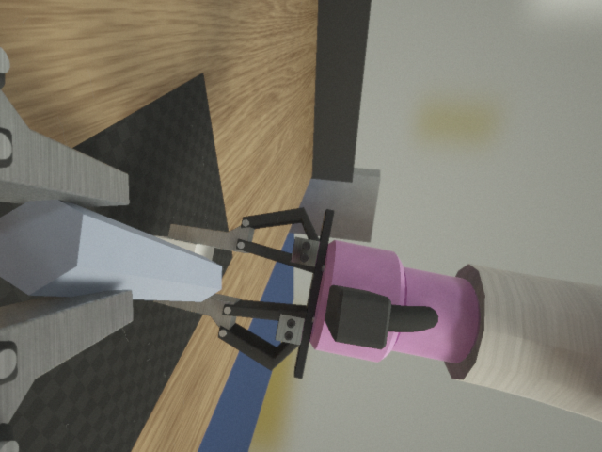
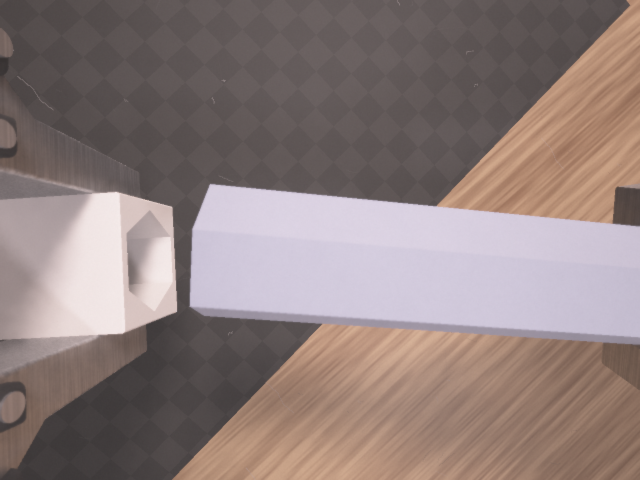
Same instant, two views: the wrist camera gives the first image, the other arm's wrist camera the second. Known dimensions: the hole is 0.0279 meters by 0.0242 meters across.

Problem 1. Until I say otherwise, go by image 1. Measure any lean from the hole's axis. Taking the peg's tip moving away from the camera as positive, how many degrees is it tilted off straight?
-3.6°
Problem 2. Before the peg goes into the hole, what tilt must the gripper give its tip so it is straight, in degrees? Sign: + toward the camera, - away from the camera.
-3.6°
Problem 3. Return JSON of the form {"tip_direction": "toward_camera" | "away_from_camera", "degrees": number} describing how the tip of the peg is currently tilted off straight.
{"tip_direction": "toward_camera", "degrees": 3.6}
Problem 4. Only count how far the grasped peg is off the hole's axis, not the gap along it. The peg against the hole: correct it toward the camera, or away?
away
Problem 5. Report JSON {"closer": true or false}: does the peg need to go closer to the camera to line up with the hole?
{"closer": false}
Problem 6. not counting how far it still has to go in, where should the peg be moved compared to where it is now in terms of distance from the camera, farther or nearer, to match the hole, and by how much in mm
farther, 26 mm
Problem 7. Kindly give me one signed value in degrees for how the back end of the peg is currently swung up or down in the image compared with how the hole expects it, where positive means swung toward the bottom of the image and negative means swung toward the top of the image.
-10.4°
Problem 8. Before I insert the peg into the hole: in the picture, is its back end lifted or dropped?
Lifted
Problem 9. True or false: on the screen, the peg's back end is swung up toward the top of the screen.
True
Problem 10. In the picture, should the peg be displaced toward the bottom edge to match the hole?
No
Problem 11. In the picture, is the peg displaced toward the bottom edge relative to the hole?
Yes
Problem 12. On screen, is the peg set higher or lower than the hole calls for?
lower
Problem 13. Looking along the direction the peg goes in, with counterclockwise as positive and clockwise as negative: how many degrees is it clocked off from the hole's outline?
13.1°
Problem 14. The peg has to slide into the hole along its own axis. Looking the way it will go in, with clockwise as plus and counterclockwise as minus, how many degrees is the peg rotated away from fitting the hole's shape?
-13.1°
